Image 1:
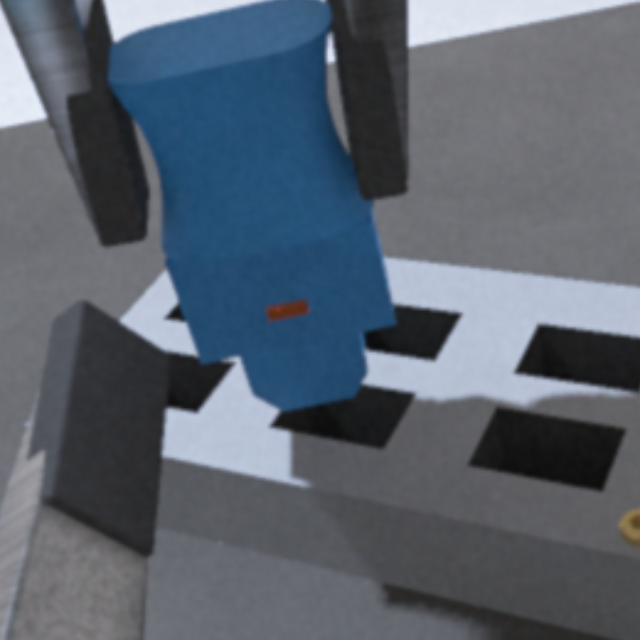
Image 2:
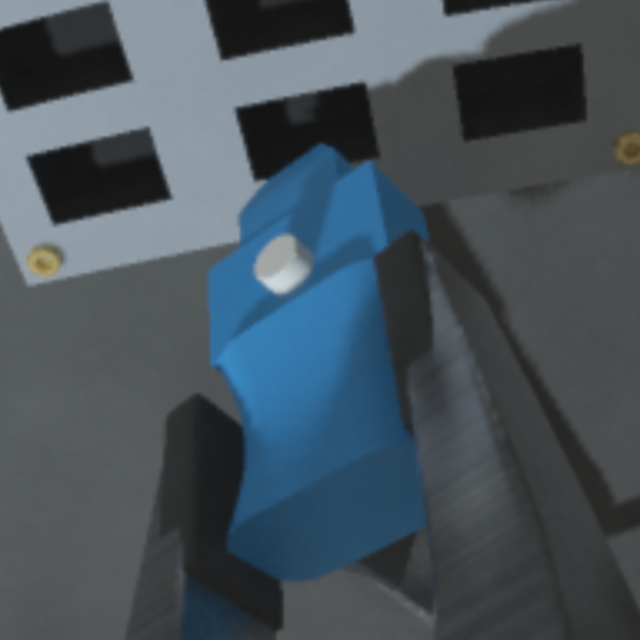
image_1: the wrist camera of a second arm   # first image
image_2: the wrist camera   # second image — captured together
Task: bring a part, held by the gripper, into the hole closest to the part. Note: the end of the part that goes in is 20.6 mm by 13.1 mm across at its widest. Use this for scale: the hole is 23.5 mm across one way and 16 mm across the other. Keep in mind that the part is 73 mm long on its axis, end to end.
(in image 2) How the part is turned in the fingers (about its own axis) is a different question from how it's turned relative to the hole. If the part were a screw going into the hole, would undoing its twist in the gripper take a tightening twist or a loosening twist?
It would take a loosening twist of 2.5 degrees.
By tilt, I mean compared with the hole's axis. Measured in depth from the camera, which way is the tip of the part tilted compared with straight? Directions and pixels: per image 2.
Toward the camera
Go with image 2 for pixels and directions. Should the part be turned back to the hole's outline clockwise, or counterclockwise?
clockwise
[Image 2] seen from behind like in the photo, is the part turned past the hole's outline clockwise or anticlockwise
anticlockwise
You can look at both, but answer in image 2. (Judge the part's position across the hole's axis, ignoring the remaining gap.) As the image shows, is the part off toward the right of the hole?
No
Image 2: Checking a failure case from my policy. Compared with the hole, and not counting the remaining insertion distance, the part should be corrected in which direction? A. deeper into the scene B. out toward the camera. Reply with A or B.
B
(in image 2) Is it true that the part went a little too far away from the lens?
Yes
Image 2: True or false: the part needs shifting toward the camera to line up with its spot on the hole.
True
